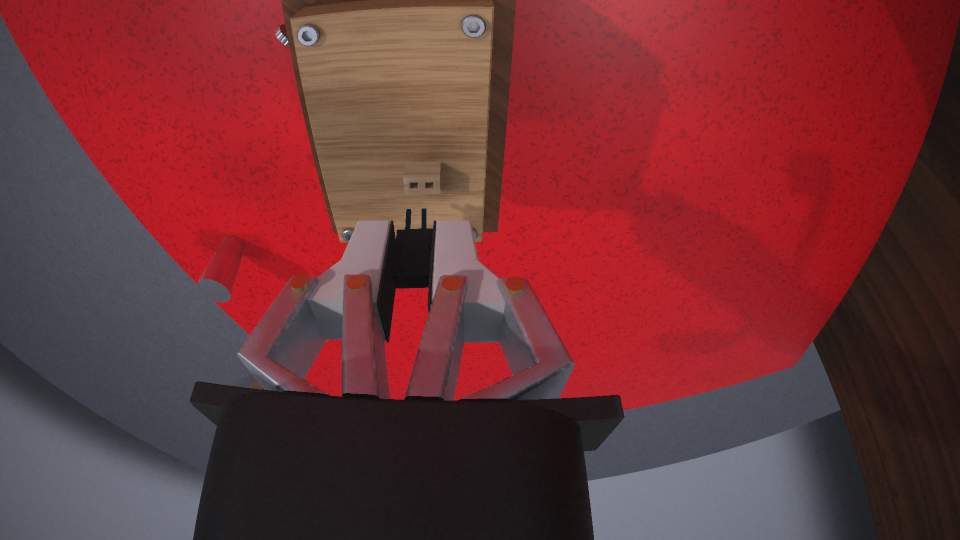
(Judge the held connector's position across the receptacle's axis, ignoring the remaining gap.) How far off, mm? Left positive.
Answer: 0.9 mm

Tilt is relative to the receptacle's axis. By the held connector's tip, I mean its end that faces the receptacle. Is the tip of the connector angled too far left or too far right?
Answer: Too far left

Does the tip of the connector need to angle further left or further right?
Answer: Further right

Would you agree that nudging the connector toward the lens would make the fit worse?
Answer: No

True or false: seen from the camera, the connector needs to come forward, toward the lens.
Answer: True

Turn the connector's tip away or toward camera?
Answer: away

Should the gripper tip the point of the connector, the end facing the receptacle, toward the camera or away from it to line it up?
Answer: Away from it

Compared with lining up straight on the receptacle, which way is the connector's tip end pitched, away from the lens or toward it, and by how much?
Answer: Toward the lens, 3°
